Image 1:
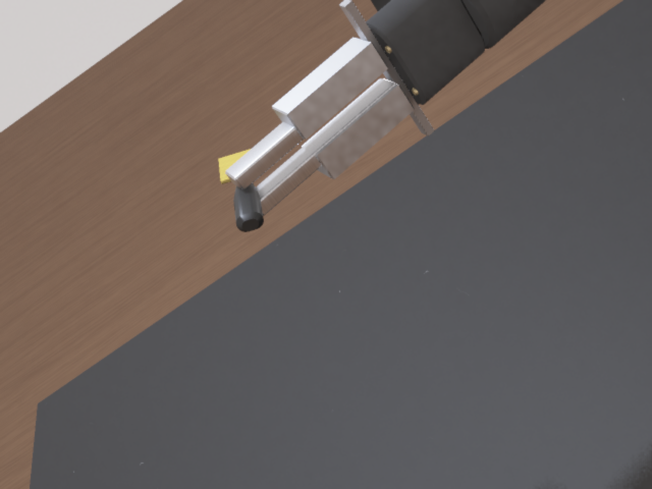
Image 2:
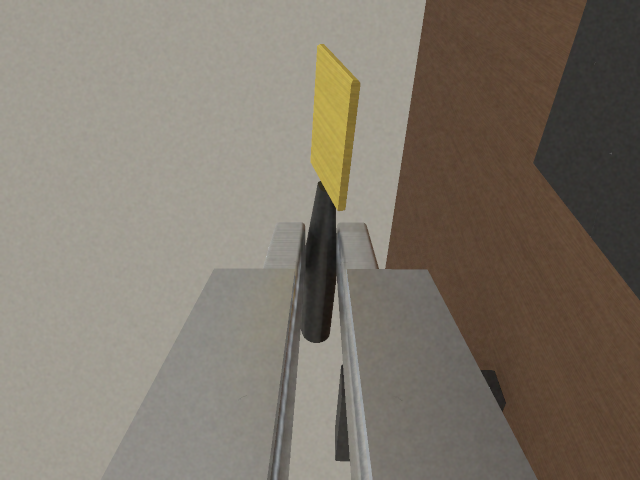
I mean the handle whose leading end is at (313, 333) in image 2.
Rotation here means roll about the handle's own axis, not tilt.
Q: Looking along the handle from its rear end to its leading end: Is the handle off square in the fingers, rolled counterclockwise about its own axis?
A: Yes
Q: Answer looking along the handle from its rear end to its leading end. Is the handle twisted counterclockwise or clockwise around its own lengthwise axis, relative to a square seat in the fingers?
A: Counterclockwise
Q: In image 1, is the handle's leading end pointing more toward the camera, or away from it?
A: Toward
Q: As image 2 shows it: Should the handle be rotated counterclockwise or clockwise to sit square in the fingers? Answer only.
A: Clockwise
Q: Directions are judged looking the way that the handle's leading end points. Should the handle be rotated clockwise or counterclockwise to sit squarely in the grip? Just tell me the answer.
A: Clockwise
